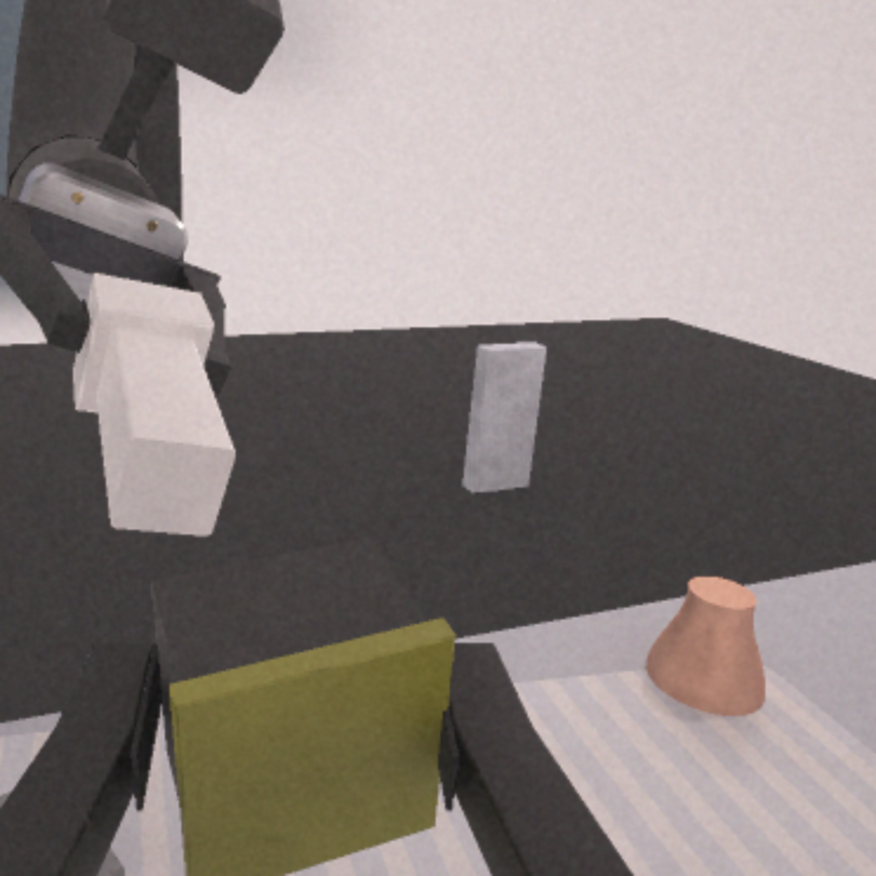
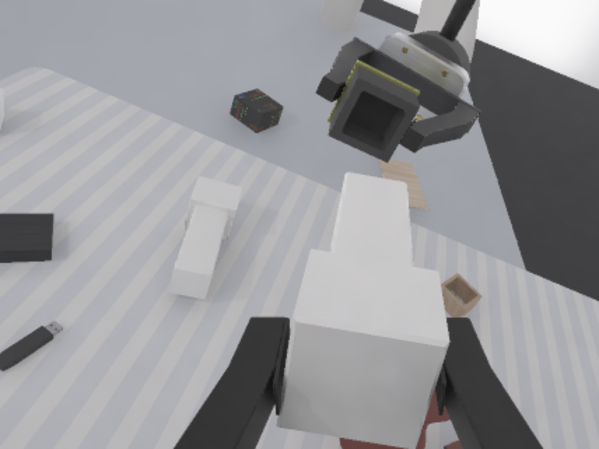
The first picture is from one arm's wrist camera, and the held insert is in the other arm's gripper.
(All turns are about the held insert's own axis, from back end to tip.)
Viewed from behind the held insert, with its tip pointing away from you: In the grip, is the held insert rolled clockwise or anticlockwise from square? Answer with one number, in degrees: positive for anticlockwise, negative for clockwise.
-9.6
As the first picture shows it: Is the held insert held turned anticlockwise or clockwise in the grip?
anticlockwise
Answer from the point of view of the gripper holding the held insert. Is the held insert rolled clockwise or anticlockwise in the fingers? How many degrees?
clockwise, 9.6°
